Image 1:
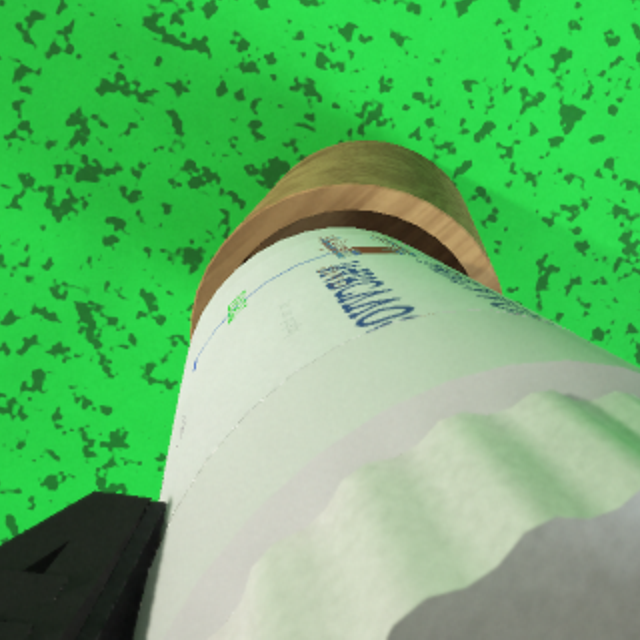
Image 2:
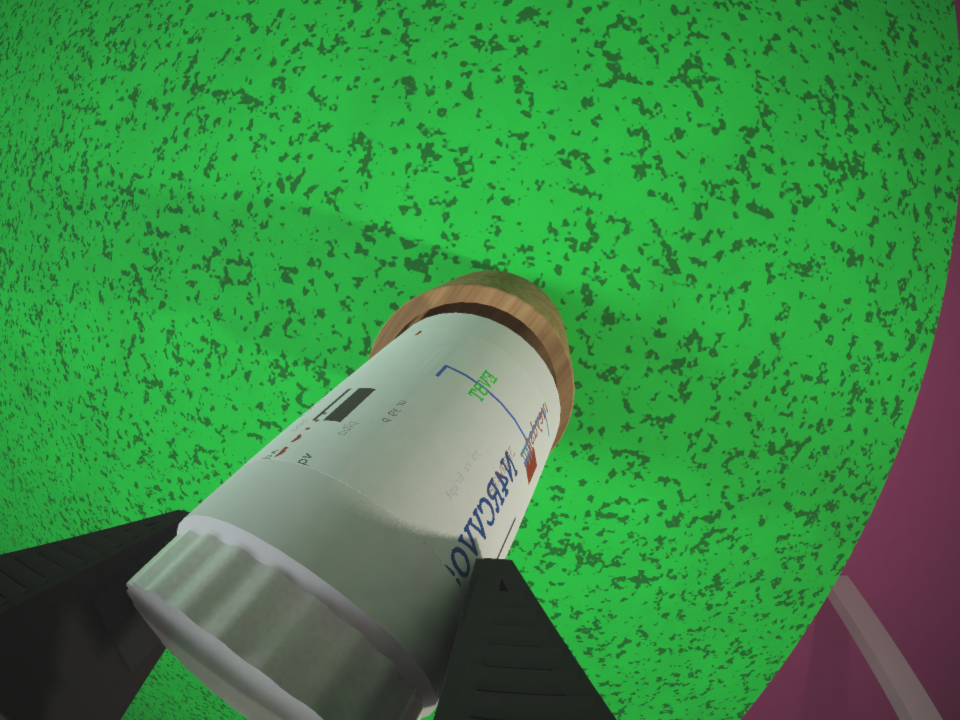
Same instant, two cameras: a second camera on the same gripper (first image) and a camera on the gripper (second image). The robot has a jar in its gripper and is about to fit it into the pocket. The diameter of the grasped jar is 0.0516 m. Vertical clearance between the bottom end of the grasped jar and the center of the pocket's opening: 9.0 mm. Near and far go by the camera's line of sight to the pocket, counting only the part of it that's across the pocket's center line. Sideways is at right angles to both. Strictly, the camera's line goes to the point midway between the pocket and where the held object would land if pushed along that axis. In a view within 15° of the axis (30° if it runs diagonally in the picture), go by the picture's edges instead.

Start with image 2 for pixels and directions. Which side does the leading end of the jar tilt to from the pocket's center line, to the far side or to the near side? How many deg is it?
16 deg to the near side
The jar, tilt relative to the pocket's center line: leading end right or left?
right
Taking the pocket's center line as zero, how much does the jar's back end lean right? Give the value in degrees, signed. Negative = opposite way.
-6
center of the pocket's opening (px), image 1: (352, 338)
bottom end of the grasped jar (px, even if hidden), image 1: (333, 363)
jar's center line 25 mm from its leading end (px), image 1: (360, 415)
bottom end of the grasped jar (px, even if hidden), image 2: (470, 397)
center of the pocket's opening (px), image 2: (466, 391)
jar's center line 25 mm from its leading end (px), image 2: (433, 448)
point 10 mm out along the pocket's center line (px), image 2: (460, 402)
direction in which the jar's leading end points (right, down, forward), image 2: [0.34, -0.42, 0.84]
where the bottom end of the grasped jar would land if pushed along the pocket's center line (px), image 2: (475, 387)
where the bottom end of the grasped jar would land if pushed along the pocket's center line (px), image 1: (338, 341)
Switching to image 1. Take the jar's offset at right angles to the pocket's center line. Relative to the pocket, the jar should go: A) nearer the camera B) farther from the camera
A
